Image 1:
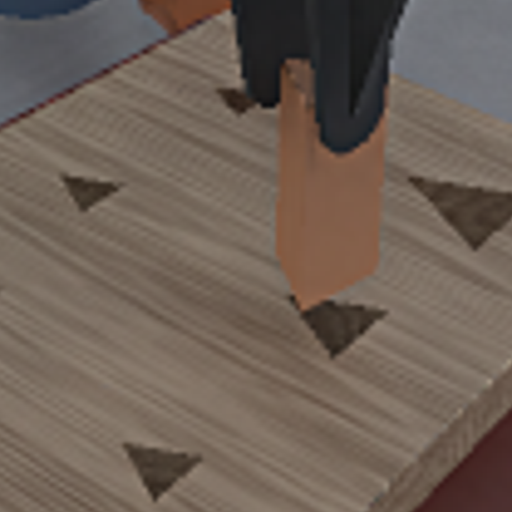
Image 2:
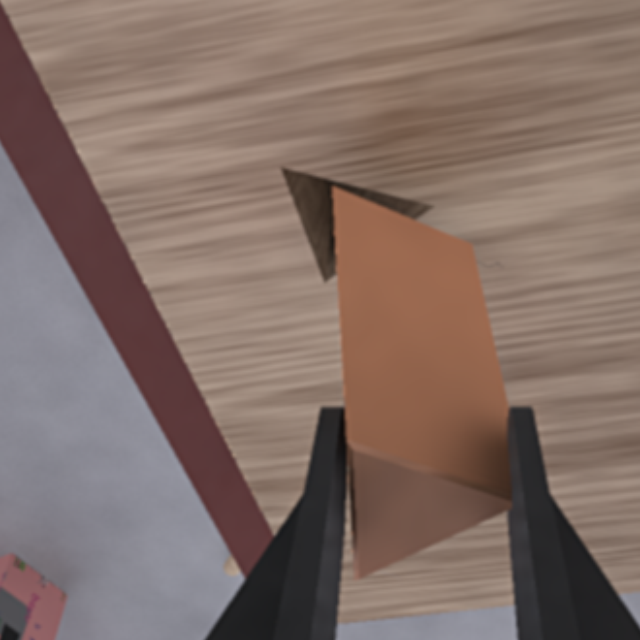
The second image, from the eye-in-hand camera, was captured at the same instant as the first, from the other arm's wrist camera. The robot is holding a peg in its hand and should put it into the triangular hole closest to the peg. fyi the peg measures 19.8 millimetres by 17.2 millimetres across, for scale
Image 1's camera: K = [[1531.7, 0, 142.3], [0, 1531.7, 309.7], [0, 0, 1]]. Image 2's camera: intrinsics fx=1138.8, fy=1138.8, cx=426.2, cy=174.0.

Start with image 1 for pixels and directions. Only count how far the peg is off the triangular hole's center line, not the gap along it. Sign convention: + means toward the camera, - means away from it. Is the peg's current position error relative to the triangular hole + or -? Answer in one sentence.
The error is -.

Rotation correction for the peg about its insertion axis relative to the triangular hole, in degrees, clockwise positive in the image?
-13

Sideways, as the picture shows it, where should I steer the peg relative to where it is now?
Further right

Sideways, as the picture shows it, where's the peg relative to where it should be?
Too far left

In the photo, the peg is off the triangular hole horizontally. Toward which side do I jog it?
The right side

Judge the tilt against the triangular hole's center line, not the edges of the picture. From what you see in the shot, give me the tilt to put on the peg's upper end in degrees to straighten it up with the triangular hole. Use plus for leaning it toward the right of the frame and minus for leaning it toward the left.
8°
